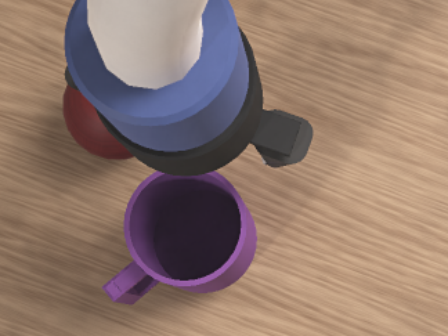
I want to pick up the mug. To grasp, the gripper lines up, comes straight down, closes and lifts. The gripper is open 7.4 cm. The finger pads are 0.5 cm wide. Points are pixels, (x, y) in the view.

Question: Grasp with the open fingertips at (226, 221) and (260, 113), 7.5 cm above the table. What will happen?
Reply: It's held firmly, and lifts cleanly.
